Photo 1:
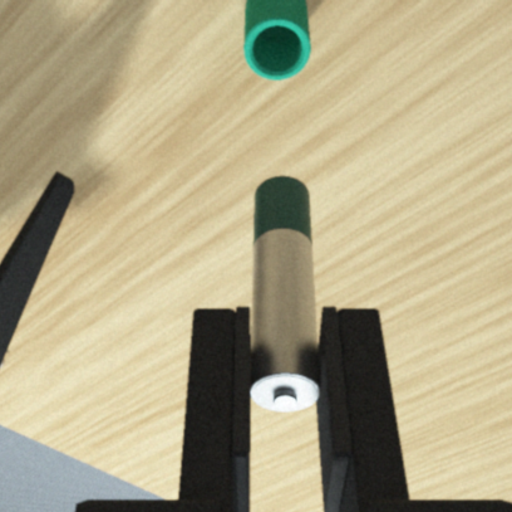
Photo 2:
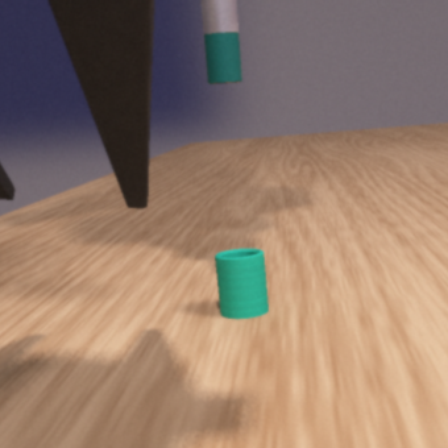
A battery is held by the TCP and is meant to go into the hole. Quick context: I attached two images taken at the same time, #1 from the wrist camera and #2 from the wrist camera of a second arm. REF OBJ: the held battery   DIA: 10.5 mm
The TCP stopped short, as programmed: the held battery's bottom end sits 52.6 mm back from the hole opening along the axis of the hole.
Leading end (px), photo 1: (281, 195)
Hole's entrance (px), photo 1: (277, 50)
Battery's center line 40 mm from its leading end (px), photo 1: (284, 372)
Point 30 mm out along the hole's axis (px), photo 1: (279, 123)
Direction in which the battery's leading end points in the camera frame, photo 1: [0.01, -0.77, 0.64]
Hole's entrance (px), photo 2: (239, 253)
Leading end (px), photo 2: (225, 83)
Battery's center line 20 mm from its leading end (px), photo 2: (219, 12)
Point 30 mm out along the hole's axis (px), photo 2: (230, 159)
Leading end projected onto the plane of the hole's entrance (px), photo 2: (240, 253)
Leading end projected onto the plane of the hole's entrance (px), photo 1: (277, 53)
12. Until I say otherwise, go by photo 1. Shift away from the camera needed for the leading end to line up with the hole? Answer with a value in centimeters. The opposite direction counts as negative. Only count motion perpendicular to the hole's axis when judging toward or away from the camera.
-0.07
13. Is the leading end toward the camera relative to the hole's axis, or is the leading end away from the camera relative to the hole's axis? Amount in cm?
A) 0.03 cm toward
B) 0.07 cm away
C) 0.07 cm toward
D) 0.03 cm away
B
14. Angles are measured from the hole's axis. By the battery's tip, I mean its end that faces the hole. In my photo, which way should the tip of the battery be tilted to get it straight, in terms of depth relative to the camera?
Away from the camera
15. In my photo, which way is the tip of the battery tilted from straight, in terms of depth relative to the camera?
Toward the camera
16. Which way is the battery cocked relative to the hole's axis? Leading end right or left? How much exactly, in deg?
Right, 0.6°
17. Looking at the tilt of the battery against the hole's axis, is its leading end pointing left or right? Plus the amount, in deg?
Right, 0.6°
